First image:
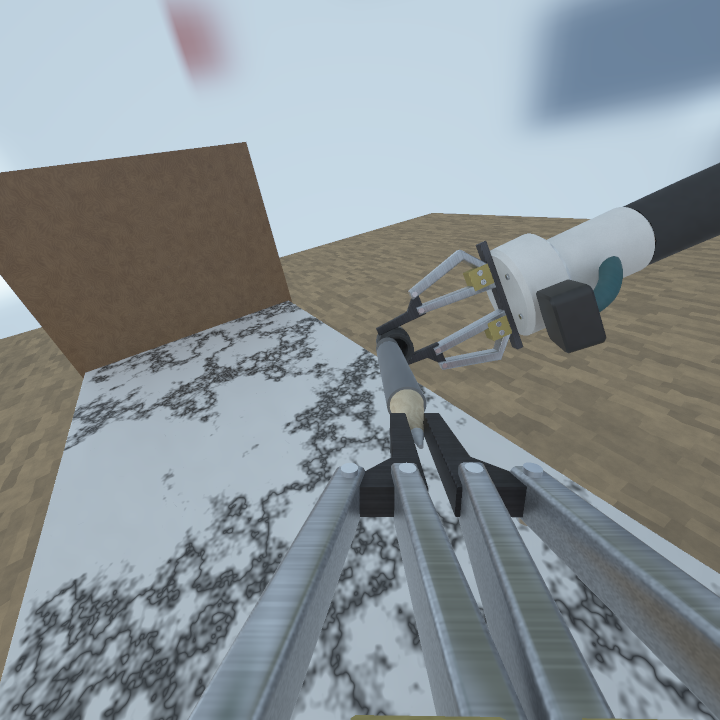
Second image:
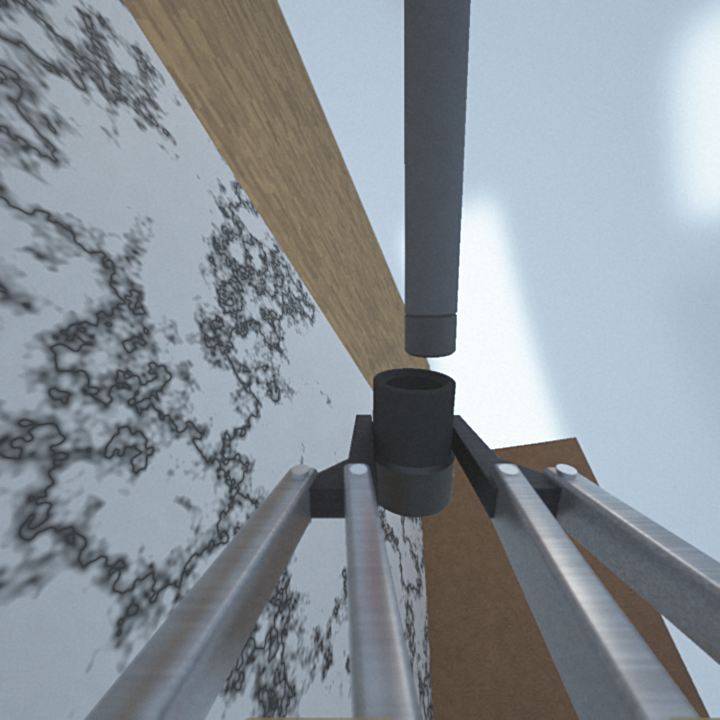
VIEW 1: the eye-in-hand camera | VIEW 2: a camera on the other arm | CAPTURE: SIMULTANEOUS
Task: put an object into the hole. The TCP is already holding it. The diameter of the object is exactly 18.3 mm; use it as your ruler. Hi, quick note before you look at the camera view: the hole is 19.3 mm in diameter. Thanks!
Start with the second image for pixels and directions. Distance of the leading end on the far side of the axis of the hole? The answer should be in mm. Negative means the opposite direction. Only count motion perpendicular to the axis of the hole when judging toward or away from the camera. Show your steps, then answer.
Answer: The second image: leading end at (429, 352), hole at (413, 378)
The first image: leading end at (387, 348), hole at (396, 350)
Let g be the gap along the axis, d the offset away from the second image's camera, and s the offset to the right in the second image
s ≈ 5.1 mm
In the second image it looks 9.8 mm out along the axis: 0.95 g + 0.3 d - 0.01 s = 9.8
In the first image it looks -6.3 mm across the axis (right is positive): -0.97 d + 0.22 s = -6.3
Solving: g = 8.0 mm, d = 7.7 mm
So: 7.7
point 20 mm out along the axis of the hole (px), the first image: (399, 355)
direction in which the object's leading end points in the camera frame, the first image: [0.00, -0.28, 0.96]
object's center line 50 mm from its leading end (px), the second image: (432, 202)
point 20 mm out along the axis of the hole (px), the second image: (416, 321)
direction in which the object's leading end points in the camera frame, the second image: [0.04, 0.97, 0.25]
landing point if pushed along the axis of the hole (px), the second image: (428, 373)
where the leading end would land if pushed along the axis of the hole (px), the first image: (386, 346)

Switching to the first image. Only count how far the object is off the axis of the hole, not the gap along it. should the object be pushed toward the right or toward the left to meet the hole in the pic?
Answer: toward the right

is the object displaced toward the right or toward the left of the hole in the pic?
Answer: toward the left
